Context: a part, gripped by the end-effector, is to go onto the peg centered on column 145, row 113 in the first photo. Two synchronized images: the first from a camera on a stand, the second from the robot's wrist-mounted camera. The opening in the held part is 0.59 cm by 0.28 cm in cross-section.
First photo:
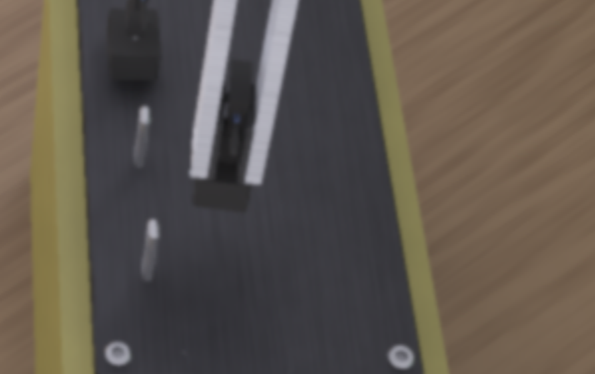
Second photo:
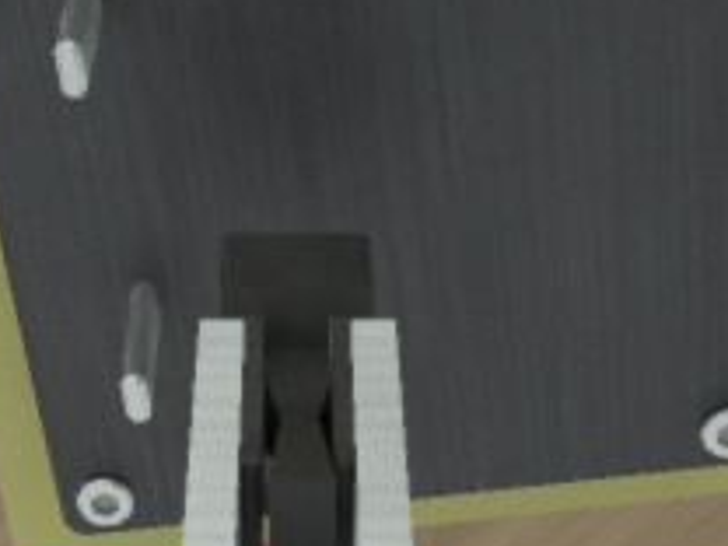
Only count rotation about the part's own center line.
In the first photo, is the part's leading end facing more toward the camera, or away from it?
away
